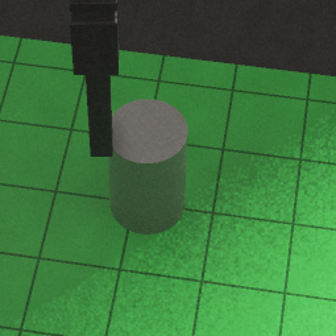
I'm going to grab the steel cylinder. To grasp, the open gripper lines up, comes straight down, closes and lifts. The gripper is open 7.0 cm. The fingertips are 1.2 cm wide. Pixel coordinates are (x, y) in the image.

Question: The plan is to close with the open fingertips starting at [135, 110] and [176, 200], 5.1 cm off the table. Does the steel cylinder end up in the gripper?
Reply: Yes
